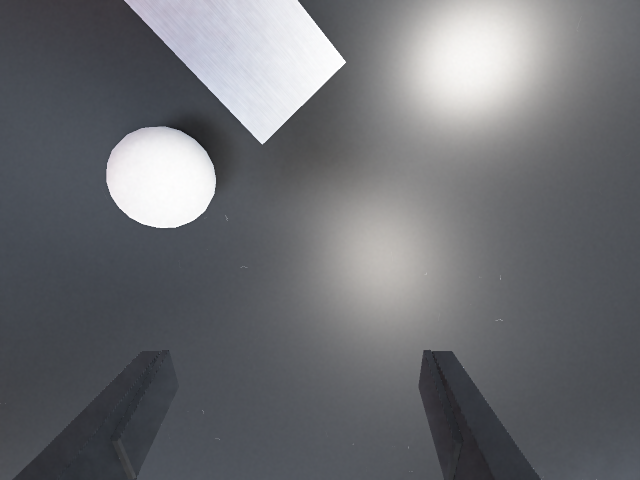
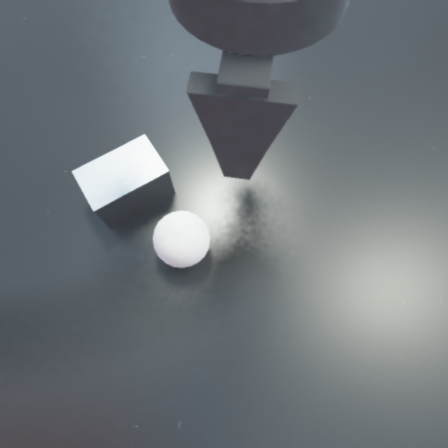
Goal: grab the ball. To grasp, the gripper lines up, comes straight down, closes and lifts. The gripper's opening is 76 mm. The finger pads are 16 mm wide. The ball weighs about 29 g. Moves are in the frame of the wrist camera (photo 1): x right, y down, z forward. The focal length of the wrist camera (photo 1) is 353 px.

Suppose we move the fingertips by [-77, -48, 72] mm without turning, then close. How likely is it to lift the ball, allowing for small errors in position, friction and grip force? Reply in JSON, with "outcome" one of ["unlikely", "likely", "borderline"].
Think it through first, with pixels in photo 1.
Open fingertips: [83, 224] and [229, 223]
Their height above the table: 13 mm
Way in: clear.
The fingers overlap it by 22 mm from their tips.
They only catch its edge, so the first finger pushes it aside.
Answer: {"outcome": "unlikely"}
